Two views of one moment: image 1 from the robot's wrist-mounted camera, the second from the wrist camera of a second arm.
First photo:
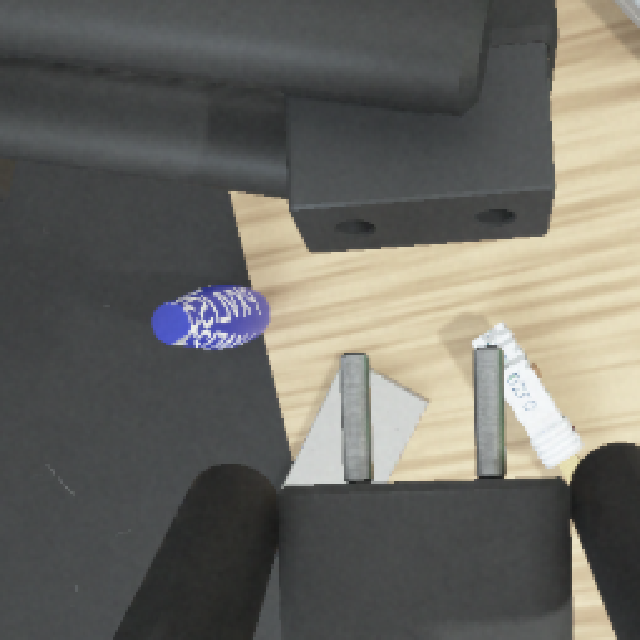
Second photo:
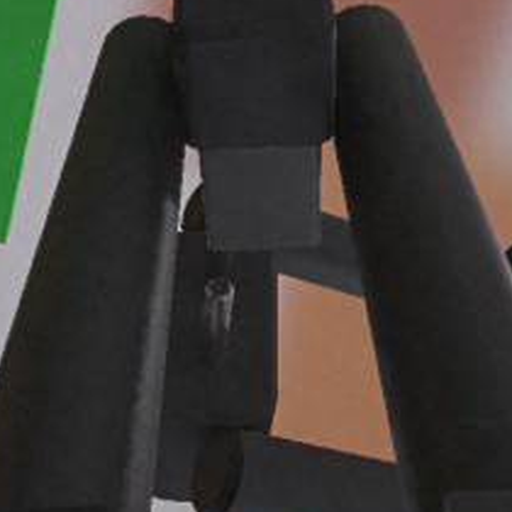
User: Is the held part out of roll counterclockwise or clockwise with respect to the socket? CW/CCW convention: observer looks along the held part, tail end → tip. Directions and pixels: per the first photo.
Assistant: Counterclockwise
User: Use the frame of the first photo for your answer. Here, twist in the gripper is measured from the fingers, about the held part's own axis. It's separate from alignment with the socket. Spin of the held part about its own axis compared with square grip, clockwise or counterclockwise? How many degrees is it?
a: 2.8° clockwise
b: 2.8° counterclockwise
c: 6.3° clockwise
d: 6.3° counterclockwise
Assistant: d
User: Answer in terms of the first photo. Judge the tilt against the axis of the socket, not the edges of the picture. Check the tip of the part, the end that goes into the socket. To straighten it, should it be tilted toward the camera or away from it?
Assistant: Away from it
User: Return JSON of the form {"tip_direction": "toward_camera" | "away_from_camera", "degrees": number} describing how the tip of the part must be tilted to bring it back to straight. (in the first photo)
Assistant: {"tip_direction": "away_from_camera", "degrees": 8.5}
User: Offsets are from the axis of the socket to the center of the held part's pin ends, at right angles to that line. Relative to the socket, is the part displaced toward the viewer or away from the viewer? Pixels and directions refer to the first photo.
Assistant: Away from the viewer
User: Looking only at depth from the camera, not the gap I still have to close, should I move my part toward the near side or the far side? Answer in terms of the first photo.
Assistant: Toward the near side.
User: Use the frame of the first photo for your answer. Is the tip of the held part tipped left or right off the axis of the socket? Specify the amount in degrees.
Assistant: 1.0° right
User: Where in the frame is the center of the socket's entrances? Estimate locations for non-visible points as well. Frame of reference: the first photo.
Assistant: (424, 223)
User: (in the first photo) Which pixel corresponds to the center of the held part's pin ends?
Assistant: (420, 350)
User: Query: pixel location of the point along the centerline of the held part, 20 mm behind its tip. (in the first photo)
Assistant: (424, 492)
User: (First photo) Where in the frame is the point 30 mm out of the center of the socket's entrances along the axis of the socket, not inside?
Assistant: (434, 443)
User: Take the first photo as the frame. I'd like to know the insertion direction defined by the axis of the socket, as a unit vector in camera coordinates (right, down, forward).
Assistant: [-0.04, -1.00, 0.09]
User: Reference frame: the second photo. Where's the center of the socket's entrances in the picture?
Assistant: (260, 163)
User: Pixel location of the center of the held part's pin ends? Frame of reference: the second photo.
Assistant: (222, 241)
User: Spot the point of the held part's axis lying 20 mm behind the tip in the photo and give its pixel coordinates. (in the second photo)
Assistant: (212, 320)
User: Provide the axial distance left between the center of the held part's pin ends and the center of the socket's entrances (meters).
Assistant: 0.015
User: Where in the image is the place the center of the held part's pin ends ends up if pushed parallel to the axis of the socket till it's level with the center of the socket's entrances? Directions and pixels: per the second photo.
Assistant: (216, 173)
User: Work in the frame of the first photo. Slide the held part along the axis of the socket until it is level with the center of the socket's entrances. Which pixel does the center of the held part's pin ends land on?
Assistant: (415, 244)
